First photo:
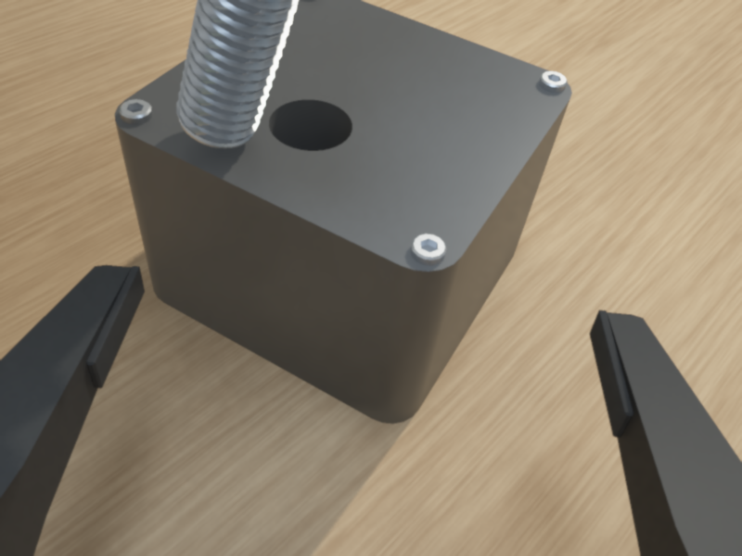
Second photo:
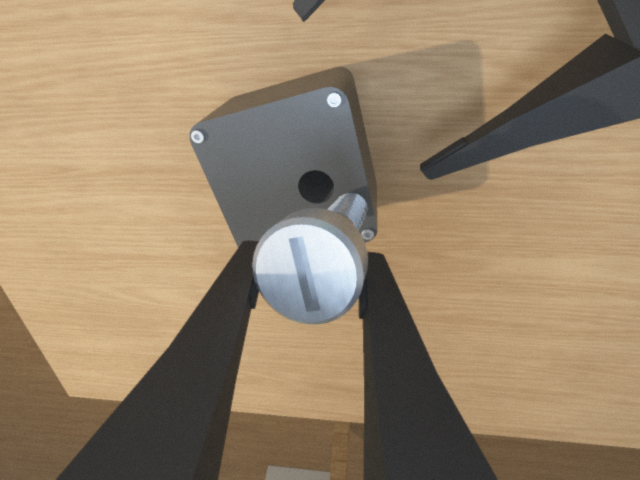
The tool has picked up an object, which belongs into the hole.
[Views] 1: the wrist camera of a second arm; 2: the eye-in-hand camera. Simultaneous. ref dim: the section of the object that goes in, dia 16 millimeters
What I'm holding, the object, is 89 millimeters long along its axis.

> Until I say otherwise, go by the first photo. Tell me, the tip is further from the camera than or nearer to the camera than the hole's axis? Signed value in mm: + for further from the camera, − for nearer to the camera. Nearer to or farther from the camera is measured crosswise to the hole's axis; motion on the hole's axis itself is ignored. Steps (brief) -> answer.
The first photo: tip at [216, 119], hole at [310, 124]
The second photo: tip at [351, 208], hole at [316, 187]
Let g be the gap along the axis, d the offset away from the first photo's camera, and s the offset to the right in the first photo
s ≈ -18.9 mm
In the first photo it looks -0.1 mm out along the axis: 0.8 g + 0.6 d + 0.05 s = -0.1
In the second photo it looks 4.8 mm out along the axis: 0.43 g + 0.83 d - 0.34 s = 4.8
Solving: g = 4.1 mm, d = -4.1 mm
=> -4.1

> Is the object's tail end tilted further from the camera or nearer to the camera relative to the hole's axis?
nearer
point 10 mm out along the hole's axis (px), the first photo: [312, 83]
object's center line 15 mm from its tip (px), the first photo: [231, 62]
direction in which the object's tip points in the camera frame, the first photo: [-0.35, 0.51, 0.78]
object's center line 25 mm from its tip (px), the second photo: [343, 220]
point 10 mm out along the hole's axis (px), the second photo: [313, 196]
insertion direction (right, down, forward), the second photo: [0.13, -0.53, 0.84]
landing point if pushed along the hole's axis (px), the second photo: [351, 204]
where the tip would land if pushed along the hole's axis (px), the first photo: [218, 136]

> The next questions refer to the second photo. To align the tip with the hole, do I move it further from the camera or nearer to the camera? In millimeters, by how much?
5.5 mm nearer

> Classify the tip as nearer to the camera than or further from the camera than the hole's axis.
further

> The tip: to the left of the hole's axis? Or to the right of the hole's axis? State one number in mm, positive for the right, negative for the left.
18.6

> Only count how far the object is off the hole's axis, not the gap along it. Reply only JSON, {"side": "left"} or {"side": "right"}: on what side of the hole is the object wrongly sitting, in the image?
{"side": "right"}
